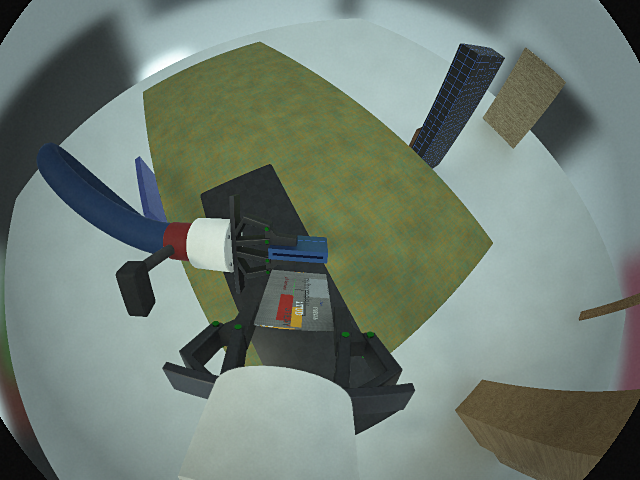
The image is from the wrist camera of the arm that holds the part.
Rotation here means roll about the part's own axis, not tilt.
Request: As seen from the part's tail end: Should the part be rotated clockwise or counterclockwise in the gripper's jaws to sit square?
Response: Counterclockwise

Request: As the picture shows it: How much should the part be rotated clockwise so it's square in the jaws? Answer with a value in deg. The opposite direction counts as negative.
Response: -3

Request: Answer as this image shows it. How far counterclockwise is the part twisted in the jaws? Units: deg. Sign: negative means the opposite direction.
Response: -3
